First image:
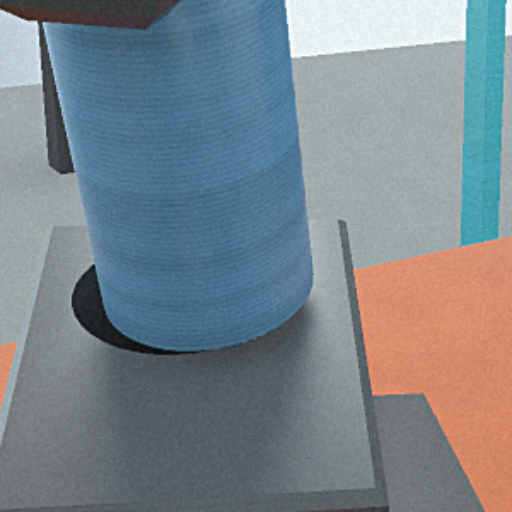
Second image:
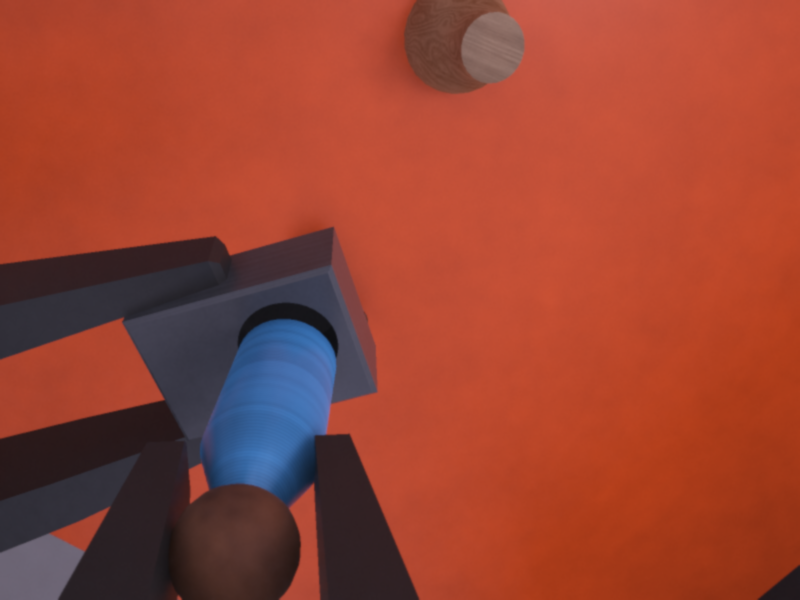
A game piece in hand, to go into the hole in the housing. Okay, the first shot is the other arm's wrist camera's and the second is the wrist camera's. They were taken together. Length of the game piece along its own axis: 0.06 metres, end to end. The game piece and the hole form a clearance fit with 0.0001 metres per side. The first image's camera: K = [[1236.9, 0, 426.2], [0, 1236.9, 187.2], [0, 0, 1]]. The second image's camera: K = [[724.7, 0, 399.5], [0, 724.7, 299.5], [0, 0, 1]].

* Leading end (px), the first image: [210, 288]
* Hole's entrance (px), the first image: [179, 291]
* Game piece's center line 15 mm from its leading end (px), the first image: [188, 150]
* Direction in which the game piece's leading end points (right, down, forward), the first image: [0.04, 0.85, 0.53]
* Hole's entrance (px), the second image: [288, 346]
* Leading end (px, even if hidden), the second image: [287, 362]
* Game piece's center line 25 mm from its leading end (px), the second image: [266, 436]
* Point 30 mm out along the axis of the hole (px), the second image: [273, 447]
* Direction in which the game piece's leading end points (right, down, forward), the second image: [0.00, -0.42, 0.91]
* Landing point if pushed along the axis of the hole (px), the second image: [287, 359]
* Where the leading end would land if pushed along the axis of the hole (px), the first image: [210, 297]
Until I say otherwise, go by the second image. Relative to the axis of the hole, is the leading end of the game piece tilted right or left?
Right
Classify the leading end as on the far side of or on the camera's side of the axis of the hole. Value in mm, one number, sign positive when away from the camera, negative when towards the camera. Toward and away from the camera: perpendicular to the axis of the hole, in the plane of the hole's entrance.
3.2
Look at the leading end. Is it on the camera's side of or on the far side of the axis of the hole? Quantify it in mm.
3.2 mm to the far side
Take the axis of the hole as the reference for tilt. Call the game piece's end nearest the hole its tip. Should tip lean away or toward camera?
toward
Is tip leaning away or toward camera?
away
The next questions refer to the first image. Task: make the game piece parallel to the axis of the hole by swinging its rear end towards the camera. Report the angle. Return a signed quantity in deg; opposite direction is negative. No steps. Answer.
-1
